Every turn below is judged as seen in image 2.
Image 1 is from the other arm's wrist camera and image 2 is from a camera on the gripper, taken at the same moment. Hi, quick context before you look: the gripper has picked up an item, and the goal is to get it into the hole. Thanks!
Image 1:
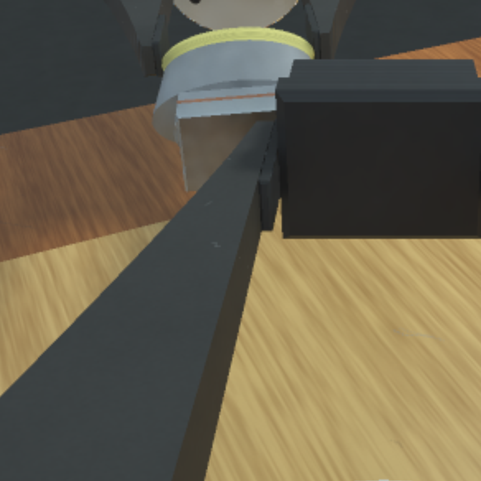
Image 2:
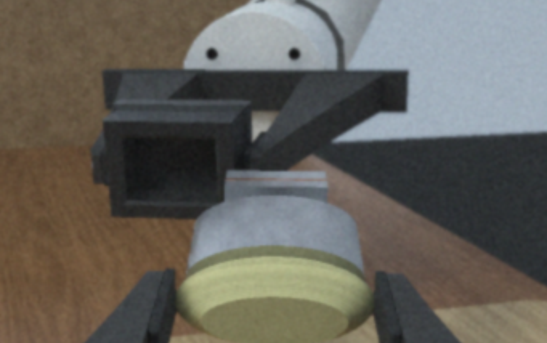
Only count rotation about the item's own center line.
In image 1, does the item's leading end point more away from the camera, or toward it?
Toward

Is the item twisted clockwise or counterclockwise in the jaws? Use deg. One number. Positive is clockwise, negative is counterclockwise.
0
